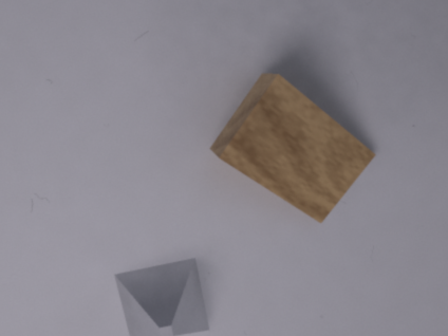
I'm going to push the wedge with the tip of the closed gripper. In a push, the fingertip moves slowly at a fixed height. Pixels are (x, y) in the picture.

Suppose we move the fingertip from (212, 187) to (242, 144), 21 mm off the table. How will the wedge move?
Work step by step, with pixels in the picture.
In the picture, it goes mostly up.
The center of mass is at (281, 143). Projected to the push's height, it's at (286, 145).
The push's line passes left of the center of mass.
Pushing up, left of the center of mass, turns it clockwise.
Answer: It slides, and turns clockwise by about 20° (seen from above).
